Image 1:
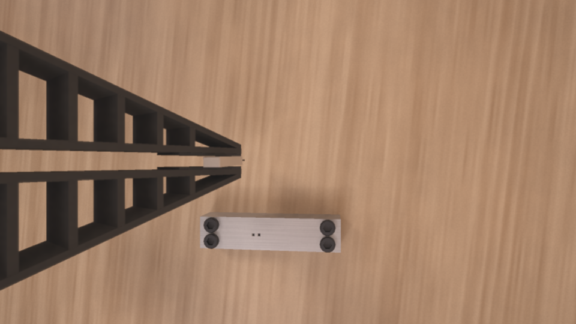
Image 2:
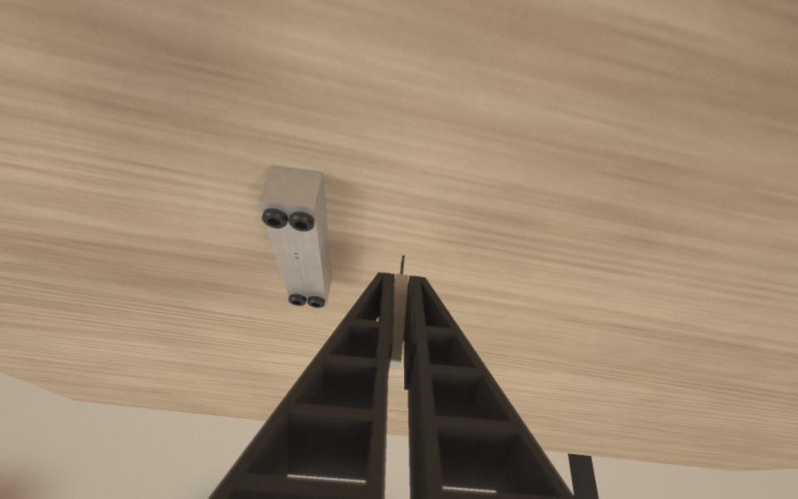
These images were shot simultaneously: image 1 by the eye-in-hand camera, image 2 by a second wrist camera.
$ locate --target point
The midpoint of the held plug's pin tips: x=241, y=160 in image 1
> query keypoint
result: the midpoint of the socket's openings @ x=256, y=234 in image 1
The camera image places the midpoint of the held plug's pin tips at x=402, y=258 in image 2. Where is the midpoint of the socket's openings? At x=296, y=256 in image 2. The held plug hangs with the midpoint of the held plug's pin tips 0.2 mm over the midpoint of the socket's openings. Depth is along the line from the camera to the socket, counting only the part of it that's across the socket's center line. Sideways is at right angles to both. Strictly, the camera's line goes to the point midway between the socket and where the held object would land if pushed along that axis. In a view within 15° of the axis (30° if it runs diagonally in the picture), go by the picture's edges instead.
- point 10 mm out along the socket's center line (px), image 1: x=250, y=240
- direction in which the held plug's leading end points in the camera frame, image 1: [0.18, -0.02, 0.98]
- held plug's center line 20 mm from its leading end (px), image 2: x=397, y=319
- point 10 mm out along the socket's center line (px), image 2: x=288, y=285
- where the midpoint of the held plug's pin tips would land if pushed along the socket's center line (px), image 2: x=402, y=257
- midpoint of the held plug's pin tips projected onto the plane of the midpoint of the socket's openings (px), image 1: x=241, y=160
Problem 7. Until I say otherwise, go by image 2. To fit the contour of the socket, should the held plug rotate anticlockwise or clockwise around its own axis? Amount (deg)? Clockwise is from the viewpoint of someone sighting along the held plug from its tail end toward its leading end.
Unclear from this view: somewhere between 22° clockwise and 10° anticlockwise. A closer look or another angle would help.
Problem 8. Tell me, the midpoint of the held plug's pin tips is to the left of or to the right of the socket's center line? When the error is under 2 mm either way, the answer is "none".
right
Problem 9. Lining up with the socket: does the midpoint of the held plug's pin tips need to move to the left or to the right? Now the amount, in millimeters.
left, 31.8 mm
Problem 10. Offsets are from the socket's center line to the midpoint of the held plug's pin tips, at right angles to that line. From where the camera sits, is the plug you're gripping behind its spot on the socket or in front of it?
In front
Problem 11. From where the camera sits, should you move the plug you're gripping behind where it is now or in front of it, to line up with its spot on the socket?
Behind
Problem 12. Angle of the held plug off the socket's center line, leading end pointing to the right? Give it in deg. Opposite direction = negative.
1
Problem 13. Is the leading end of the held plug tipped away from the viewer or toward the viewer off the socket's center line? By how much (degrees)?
away, 3°
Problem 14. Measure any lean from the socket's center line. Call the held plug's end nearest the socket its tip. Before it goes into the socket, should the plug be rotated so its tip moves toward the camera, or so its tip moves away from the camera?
It should be rotated so its tip moves toward the camera.
